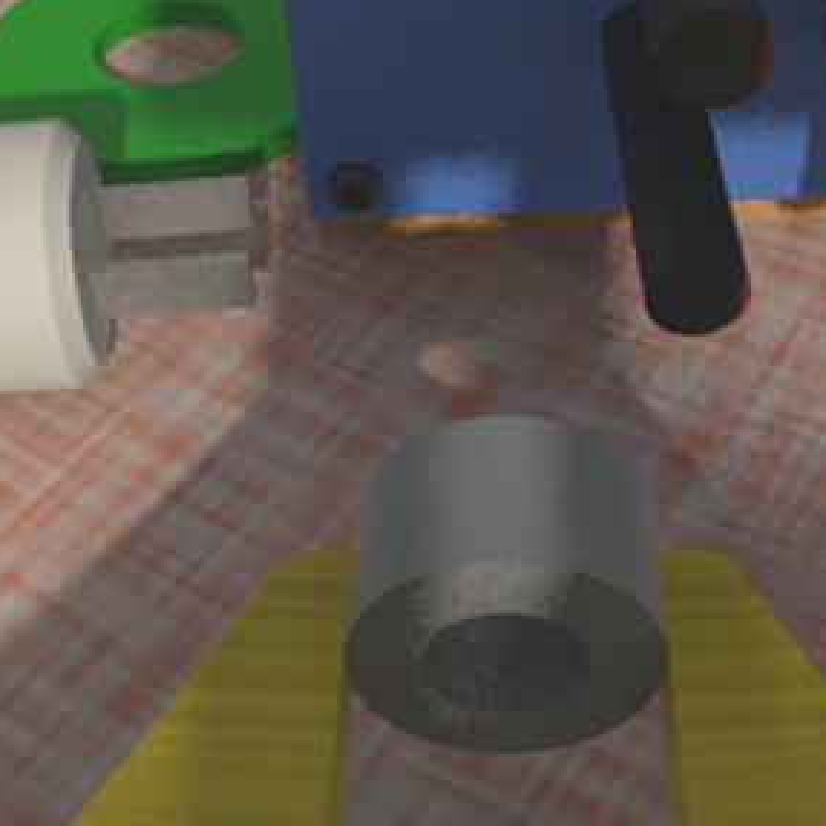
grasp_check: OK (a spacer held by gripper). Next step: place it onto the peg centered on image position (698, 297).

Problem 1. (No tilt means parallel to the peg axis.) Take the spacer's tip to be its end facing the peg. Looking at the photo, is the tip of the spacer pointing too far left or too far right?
It's pointing too far right.
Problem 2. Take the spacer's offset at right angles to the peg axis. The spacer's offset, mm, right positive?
-16 mm
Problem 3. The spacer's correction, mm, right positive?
16 mm
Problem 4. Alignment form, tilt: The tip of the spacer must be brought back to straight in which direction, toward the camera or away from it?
The tip must be brought back 5° toward the camera.
